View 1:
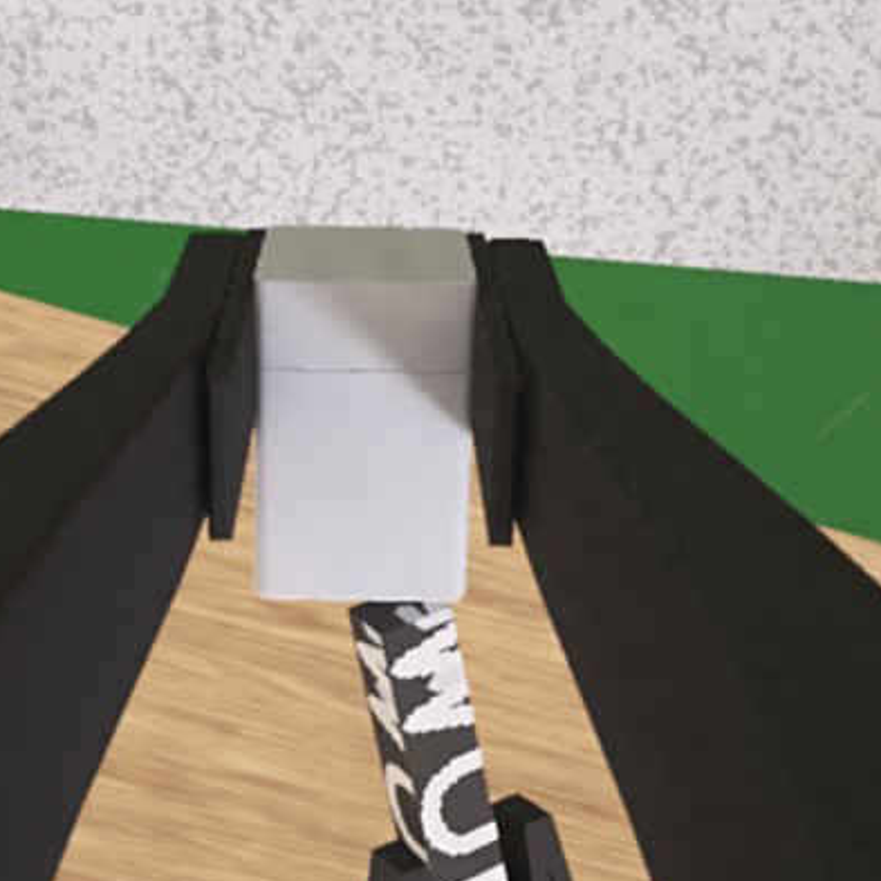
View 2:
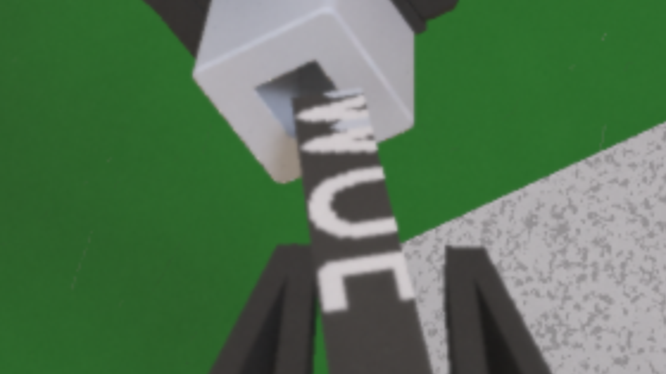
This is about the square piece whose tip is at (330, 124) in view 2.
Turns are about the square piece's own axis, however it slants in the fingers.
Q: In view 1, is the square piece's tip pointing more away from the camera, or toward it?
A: toward
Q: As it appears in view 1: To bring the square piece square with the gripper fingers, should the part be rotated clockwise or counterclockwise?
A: counterclockwise
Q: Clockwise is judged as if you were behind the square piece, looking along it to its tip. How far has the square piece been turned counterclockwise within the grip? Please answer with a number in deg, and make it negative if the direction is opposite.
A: 6
